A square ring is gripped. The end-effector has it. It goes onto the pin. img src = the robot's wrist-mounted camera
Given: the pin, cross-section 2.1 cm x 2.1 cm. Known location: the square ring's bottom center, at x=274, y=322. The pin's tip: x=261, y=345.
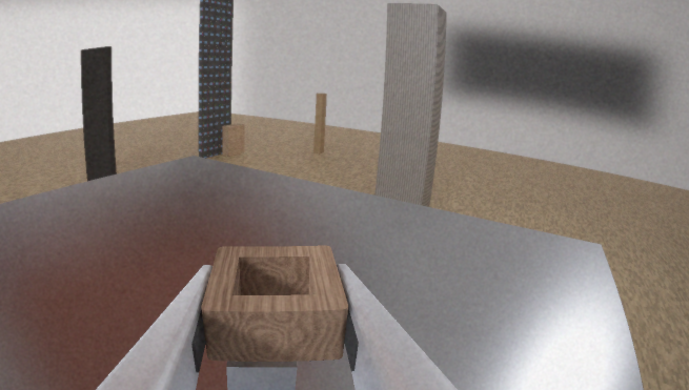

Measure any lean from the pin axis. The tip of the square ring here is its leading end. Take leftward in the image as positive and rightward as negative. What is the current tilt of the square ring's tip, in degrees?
-2°

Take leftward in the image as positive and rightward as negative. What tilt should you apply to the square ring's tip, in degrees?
2°

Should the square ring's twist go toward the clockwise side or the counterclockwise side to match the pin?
counterclockwise

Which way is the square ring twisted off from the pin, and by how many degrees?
Clockwise, 2°
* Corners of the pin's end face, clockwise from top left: x=230, y=325, x=292, y=326, x=297, y=367, x=226, y=366
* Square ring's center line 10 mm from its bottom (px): x=274, y=295
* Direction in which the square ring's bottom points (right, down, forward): [0.02, 0.97, 0.26]

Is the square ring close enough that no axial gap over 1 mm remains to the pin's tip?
No
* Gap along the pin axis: 9.9 mm
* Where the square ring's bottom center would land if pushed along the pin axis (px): x=273, y=346
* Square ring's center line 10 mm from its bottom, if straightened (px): x=276, y=295
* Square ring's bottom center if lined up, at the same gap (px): x=262, y=321
